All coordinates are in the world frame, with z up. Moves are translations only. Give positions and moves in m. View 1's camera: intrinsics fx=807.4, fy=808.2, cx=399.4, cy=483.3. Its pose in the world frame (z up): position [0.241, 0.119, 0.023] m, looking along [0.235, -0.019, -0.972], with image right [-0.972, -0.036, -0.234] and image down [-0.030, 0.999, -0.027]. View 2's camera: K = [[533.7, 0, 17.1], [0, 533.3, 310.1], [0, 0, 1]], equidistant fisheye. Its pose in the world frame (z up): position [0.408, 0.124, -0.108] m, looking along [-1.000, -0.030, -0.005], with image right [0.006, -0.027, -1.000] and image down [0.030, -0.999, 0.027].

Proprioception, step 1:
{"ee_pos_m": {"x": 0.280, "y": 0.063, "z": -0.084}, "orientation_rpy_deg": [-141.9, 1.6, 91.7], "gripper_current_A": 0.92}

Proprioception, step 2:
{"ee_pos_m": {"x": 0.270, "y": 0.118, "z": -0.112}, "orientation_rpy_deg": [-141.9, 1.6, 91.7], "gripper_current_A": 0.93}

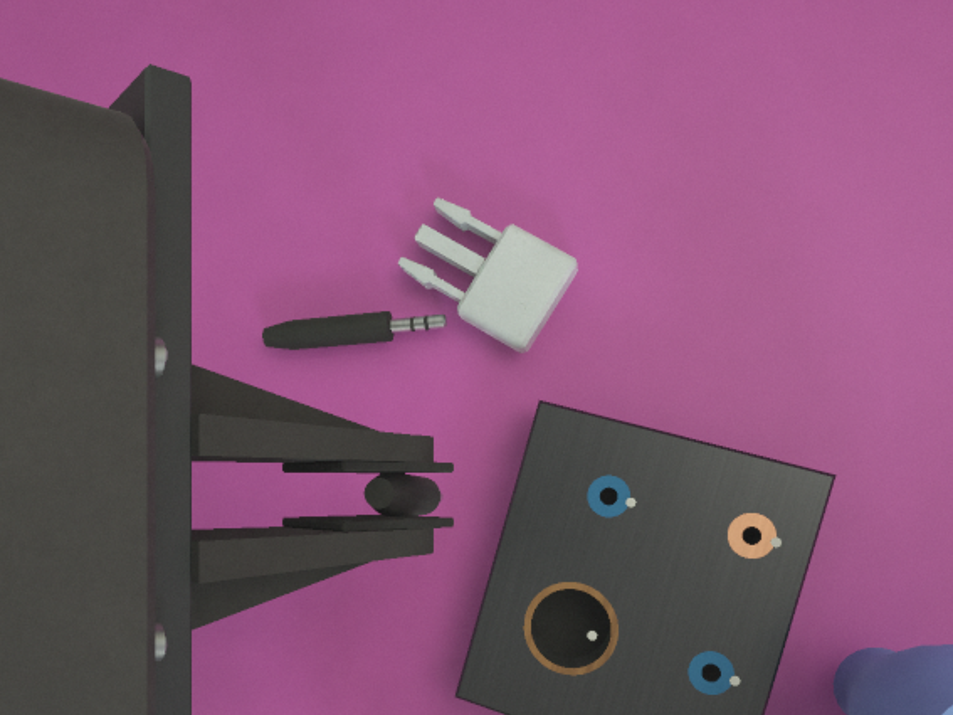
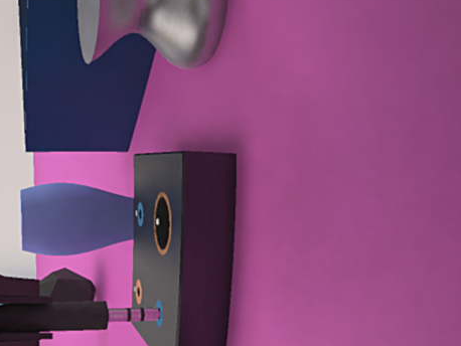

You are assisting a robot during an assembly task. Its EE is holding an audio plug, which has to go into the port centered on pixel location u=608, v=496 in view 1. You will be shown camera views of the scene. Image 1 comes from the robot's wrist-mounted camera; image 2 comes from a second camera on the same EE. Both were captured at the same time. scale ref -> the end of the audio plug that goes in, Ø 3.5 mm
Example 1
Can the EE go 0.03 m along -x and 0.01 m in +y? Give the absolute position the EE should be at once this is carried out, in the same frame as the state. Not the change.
{"x": 0.240, "y": 0.128, "z": -0.112}

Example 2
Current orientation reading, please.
[-141.9, 1.6, 91.7]

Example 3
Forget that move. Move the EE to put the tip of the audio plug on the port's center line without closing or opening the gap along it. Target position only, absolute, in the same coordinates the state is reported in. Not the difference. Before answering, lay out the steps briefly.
Now at {"x": 0.270, "y": 0.118, "z": -0.112}
Move by {"x": -0.036, "y": -0.001, "z": 0.000}
x: 0.270 - 0.036 = 0.234
y: 0.118 - 0.001 = 0.117
z: -0.112 + 0.000 = -0.112
So: {"x": 0.234, "y": 0.117, "z": -0.112}

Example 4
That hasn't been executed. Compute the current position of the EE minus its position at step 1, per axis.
{"x": -0.010, "y": 0.055, "z": -0.028}
